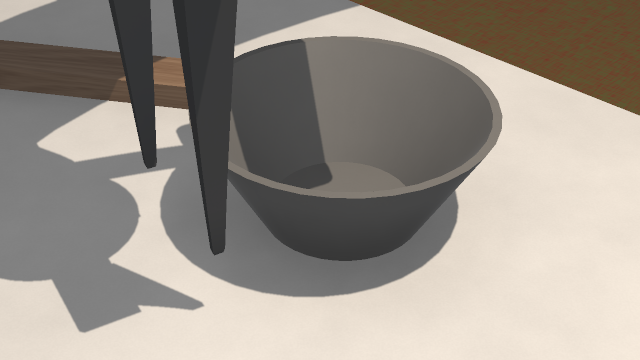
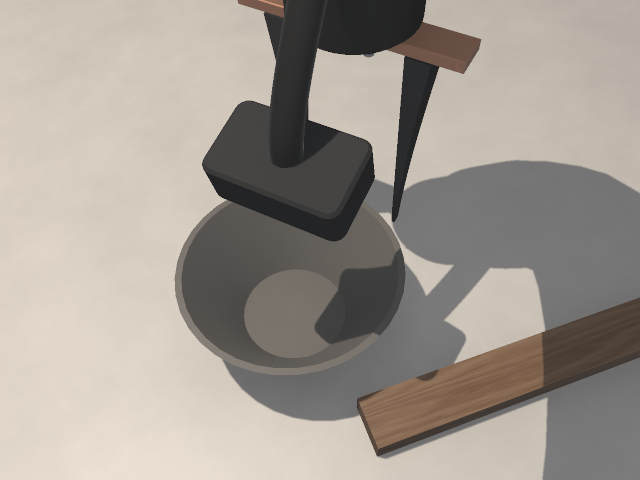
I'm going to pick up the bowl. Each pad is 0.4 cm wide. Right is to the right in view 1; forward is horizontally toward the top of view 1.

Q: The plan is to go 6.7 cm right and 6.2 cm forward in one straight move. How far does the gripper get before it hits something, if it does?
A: About 1.5 cm
